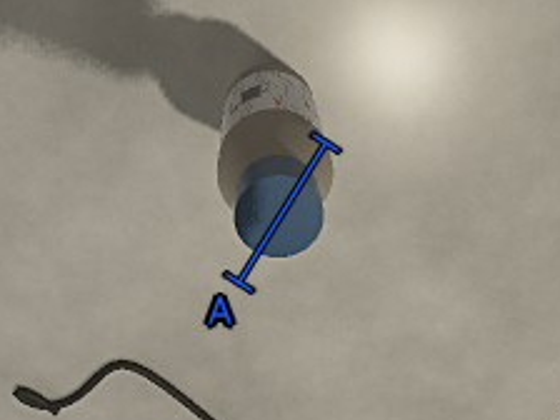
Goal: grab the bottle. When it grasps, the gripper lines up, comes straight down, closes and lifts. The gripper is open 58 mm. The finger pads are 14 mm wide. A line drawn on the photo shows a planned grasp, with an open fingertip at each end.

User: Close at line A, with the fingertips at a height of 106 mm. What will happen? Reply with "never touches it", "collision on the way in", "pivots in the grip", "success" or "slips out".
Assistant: success
